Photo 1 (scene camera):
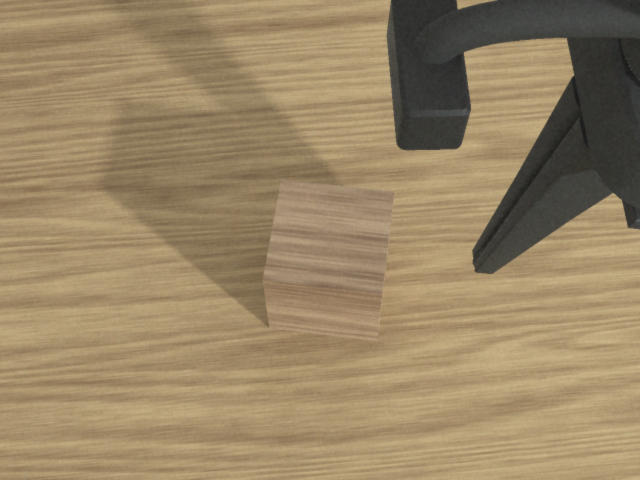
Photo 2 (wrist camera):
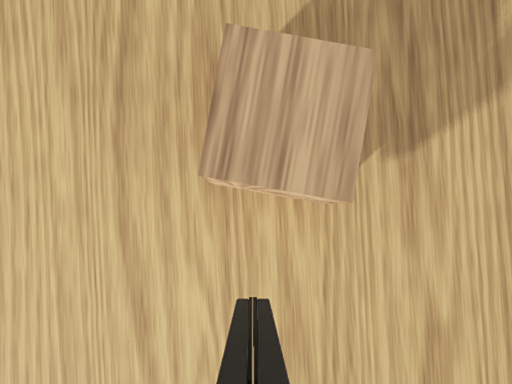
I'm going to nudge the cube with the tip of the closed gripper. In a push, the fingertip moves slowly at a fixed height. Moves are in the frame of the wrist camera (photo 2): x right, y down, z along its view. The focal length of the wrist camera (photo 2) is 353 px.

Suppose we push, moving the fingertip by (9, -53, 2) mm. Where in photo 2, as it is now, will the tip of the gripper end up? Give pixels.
(274, 171)

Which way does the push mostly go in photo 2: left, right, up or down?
up

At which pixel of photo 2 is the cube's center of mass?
(282, 128)

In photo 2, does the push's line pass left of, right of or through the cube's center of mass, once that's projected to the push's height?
Through it

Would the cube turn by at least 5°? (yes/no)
no

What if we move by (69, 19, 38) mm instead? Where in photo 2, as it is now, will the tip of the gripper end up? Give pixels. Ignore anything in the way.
(391, 320)

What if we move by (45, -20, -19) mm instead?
(387, 266)
